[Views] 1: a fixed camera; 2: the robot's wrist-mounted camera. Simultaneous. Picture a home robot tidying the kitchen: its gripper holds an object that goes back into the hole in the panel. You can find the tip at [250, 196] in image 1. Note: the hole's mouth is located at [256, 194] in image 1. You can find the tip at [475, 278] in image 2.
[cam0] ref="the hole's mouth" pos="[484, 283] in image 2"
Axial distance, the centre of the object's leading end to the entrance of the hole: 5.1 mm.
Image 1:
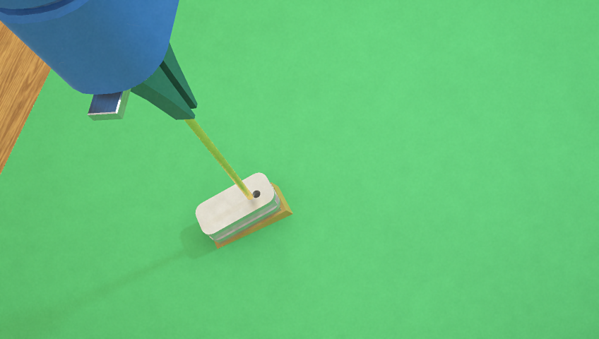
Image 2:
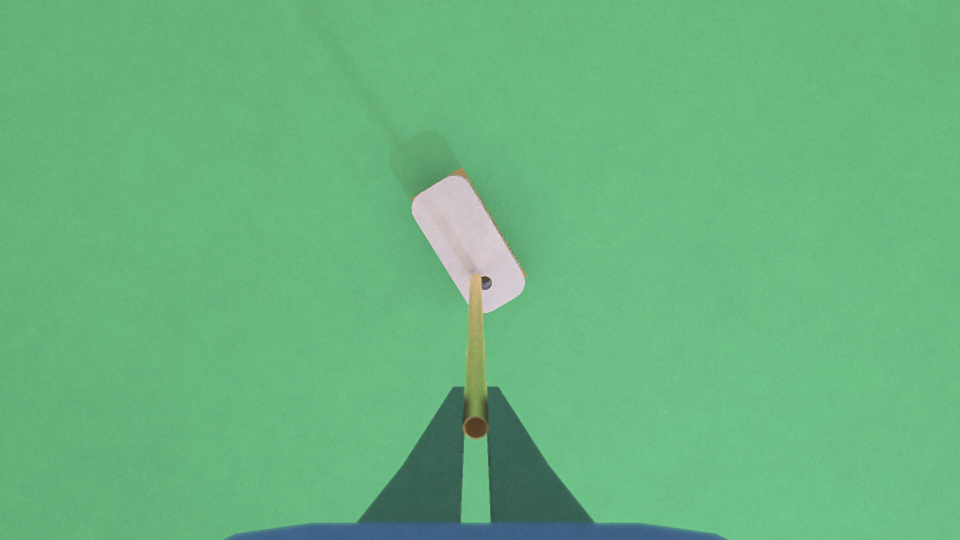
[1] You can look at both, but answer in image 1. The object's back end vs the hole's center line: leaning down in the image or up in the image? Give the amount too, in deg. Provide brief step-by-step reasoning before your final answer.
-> Tip at [250, 196]
50 mm back along its center line: [231, 172]
If it were straight, that would be at [231, 172]
The difference has a component of 0.0 px down in the image
At about 1.14 px/mm, that's 0.0 / 1.14 = 0.0 mm
Its back end leans asin(0.0 / 50) = 0° that way
=> 0°
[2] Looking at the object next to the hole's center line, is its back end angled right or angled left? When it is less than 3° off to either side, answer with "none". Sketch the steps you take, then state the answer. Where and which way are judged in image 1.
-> Tip at [250, 196]
50 mm back along its center line: [231, 172]
If it were straight, that would be at [231, 172]
The difference has a component of 0.0 px right
At about 1.2 px/mm, that's 0.0 / 1.2 = 0.0 mm
Its back end leans asin(0.0 / 50) = 0° that way
=> none
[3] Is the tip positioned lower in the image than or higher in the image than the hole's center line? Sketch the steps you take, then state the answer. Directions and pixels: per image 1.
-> Tip at [250, 196], hole at [256, 194]
Gap along the axis ≈ 5.1 mm
Pushed straight in, it lands at [251, 199]
Its miss has a component of 4.7 px down in the image
Scale that way ≈ 1.03 px/mm
Offset = 4.7 / 1.03 = 4.6 mm
=> Lower
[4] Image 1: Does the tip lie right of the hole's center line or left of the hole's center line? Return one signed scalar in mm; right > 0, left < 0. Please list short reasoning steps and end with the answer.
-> Tip at [250, 196], hole at [256, 194]
Gap along the axis ≈ 5.1 mm
Pushed straight in, it lands at [251, 199]
Its miss has a component of 4.2 px left
Scale that way ≈ 1.08 px/mm
Offset = 4.2 / 1.08 = 3.9 mm
=> -3.9
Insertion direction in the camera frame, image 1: [0.22, 0.44, 0.87]
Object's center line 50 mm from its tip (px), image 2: [475, 304]
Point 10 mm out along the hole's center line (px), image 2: [485, 287]
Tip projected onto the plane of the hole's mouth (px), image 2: [475, 276]
